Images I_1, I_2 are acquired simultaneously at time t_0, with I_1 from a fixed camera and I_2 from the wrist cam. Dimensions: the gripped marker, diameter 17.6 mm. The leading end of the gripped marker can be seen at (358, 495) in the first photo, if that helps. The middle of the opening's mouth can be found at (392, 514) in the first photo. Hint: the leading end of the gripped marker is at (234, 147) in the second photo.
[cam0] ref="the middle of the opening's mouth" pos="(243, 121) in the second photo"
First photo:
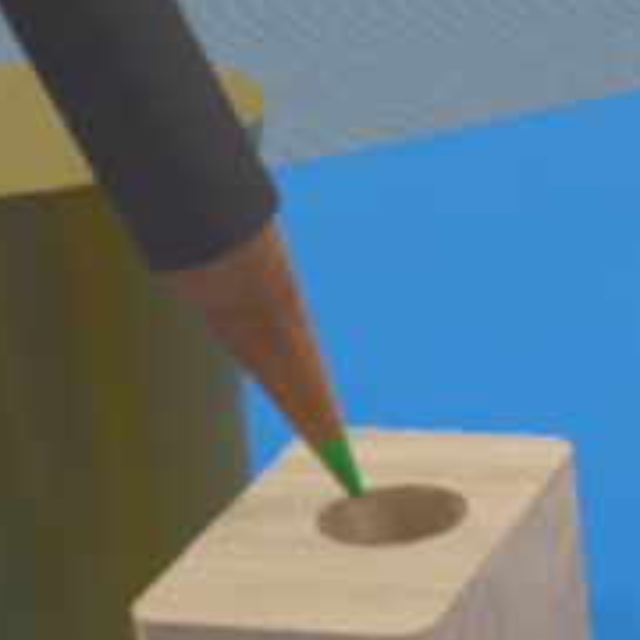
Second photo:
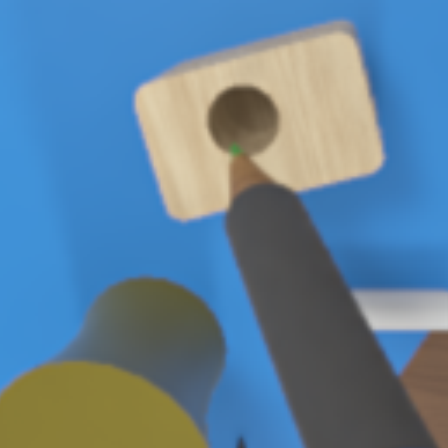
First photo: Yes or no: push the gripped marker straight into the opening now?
No. Swing the gripped marker's back end 19° right and 7° away from the camera, pivoting on its leading end. Shift the gripped marker 4 mm right and 6 mm towards the camera. Then slide it straight in.
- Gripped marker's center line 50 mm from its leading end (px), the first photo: (169, 152)
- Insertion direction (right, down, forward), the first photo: [0.04, 0.90, 0.43]
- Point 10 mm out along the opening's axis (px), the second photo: (237, 129)
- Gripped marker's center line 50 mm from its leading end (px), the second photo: (275, 243)
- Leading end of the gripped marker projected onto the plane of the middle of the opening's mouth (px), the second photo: (234, 147)
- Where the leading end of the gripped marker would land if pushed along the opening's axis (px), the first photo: (358, 499)
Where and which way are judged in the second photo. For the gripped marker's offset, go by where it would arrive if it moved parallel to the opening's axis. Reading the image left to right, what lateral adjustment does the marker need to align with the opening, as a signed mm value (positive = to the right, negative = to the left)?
+3 mm
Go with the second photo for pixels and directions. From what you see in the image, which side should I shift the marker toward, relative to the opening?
The right
